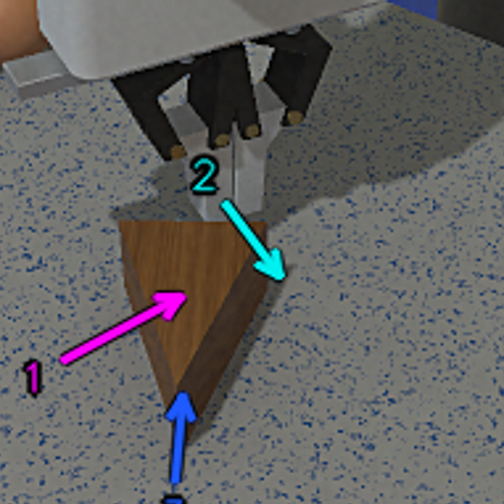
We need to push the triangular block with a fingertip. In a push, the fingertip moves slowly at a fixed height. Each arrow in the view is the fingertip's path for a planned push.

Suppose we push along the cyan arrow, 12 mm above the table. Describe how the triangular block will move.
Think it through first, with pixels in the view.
The push goes from [225, 204] to [279, 275].
In the view, it goes mostly down.
The center of mass is at [189, 306].
The push's line passes right of the center of mass.
Pushing down, right of the center of mass, turns it clockwise.
Answer: It slides, and turns clockwise by about 30° (seen from above).
